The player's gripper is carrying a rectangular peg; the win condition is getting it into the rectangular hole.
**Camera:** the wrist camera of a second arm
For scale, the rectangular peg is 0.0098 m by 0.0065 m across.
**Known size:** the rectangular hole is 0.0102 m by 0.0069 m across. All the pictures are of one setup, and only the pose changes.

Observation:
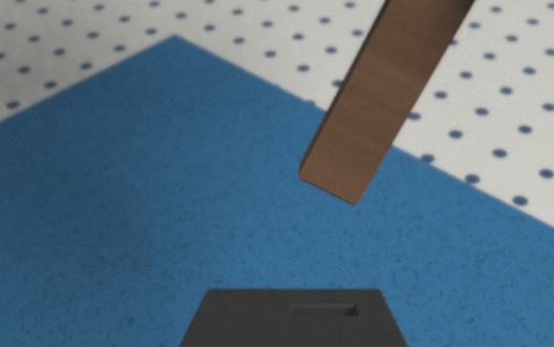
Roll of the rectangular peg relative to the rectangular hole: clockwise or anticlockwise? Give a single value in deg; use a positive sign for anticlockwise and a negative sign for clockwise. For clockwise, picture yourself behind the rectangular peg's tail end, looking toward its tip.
+1
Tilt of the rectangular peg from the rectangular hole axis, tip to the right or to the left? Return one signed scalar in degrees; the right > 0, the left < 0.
-27
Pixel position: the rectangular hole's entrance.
(323, 309)
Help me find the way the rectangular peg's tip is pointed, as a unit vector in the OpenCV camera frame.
[-0.45, 0.78, 0.44]

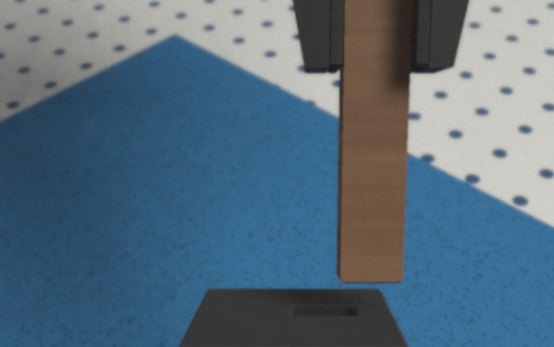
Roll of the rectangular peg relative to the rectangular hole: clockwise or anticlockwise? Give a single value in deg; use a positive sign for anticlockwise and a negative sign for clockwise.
+2
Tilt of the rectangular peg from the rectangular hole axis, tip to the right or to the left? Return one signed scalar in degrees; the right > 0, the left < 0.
0
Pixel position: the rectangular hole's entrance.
(323, 309)
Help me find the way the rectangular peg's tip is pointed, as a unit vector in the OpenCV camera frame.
[0.00, 0.97, 0.25]

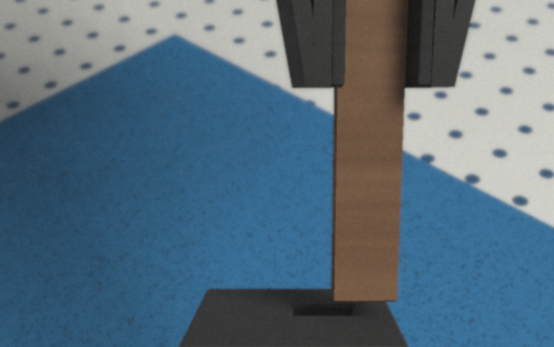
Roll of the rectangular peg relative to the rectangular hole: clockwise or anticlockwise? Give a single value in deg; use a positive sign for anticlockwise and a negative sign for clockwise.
+2
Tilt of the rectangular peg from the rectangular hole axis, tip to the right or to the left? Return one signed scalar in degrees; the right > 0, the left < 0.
0
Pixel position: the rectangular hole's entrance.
(323, 309)
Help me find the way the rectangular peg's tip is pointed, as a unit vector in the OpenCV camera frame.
[0.00, 0.97, 0.25]

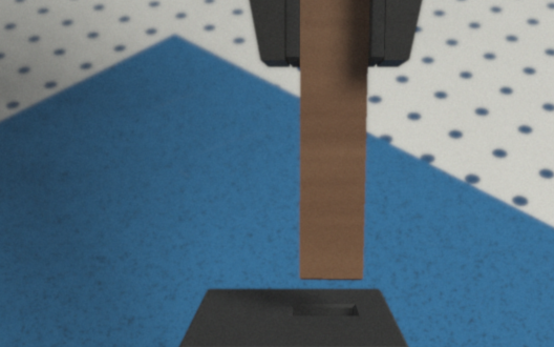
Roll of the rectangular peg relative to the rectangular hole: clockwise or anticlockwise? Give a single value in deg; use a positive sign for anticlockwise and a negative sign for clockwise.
-2
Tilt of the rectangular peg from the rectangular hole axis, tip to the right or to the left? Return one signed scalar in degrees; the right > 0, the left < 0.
0
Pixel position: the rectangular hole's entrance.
(323, 309)
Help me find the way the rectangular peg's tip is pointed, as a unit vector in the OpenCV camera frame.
[0.00, 0.97, 0.25]

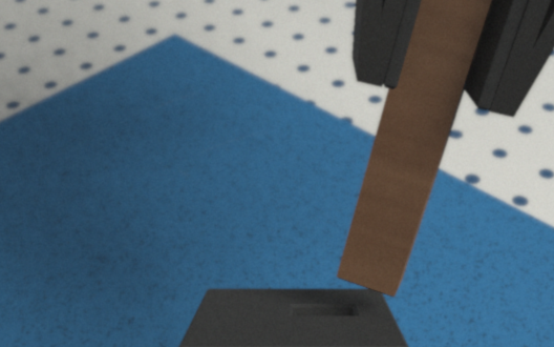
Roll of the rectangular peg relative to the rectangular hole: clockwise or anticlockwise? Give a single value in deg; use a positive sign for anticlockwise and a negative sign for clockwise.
-17
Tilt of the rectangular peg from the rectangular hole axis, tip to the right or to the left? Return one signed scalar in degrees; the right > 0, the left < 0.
-13
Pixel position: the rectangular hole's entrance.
(323, 309)
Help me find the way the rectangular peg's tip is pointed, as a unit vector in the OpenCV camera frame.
[-0.21, 0.85, 0.49]

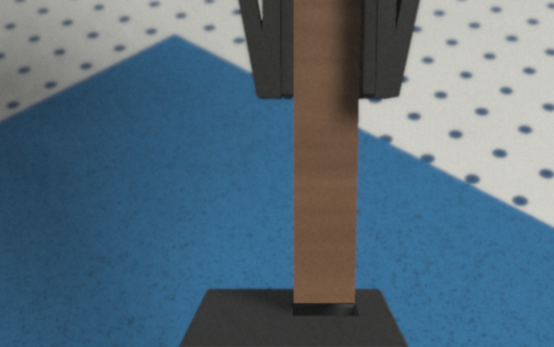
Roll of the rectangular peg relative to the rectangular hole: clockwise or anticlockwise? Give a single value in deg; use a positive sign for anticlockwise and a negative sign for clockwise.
0
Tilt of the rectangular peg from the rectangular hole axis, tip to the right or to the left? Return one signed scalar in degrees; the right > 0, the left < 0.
0
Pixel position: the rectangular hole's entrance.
(323, 309)
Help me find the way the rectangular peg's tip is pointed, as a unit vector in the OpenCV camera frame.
[0.00, 0.97, 0.25]

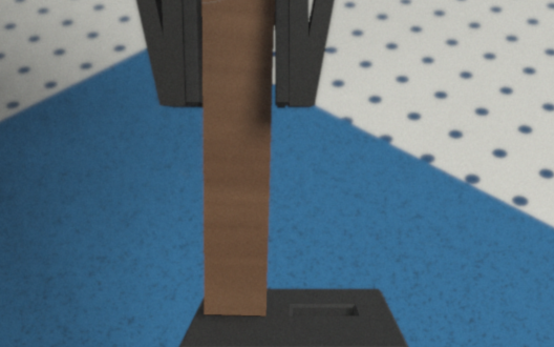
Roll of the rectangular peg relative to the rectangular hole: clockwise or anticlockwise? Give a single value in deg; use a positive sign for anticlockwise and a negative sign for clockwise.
+2
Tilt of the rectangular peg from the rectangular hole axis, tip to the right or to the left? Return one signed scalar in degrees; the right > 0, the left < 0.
-2
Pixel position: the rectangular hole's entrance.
(323, 309)
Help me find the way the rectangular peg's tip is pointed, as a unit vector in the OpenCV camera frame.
[-0.04, 0.93, 0.38]

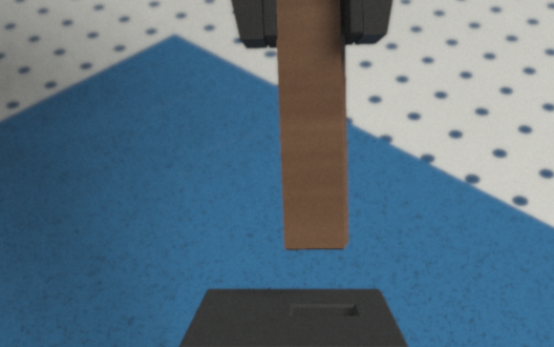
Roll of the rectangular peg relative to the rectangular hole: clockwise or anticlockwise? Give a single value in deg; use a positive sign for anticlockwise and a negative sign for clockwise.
-10
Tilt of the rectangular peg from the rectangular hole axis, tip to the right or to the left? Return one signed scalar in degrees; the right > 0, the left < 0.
+2
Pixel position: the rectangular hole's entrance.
(323, 309)
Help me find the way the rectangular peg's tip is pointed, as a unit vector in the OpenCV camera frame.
[0.03, 0.97, 0.25]
